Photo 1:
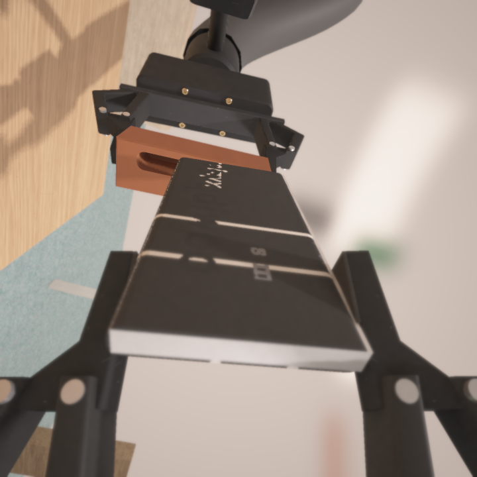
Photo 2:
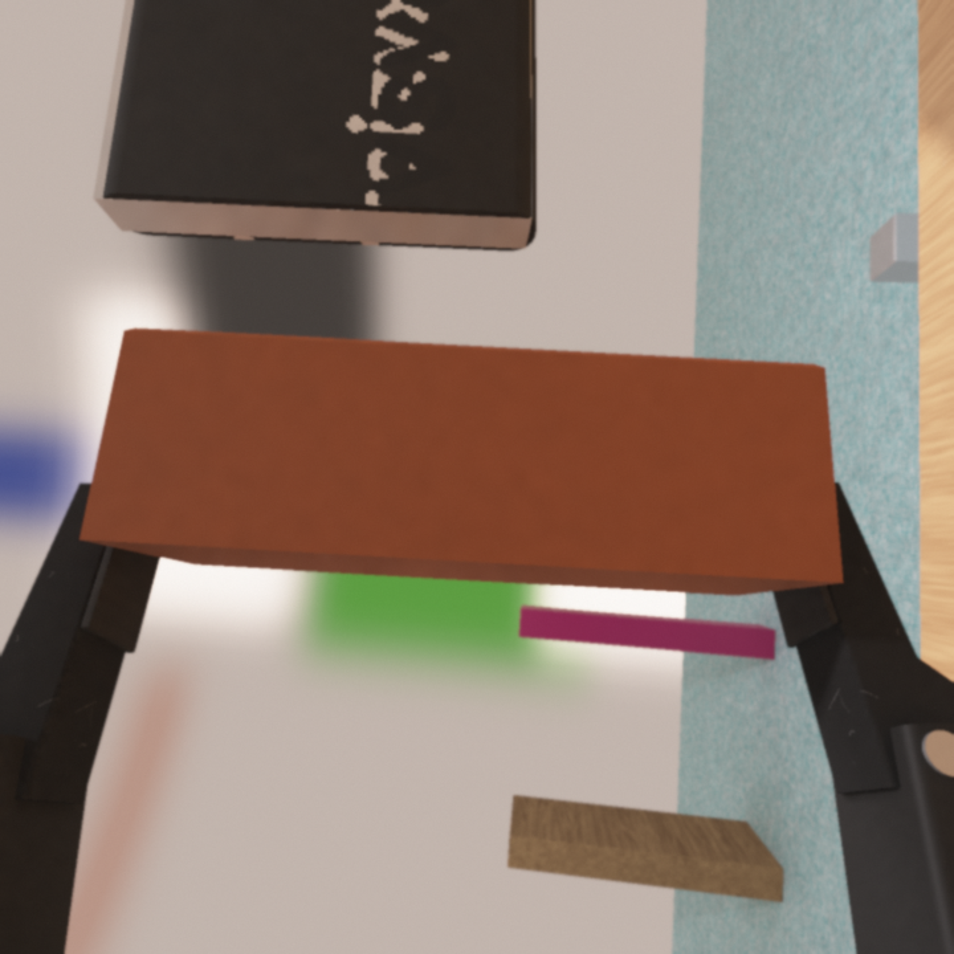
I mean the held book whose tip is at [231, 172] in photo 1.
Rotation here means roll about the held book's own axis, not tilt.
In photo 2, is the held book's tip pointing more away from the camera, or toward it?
toward

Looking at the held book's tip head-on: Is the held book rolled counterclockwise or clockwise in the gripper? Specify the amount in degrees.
10 deg counterclockwise
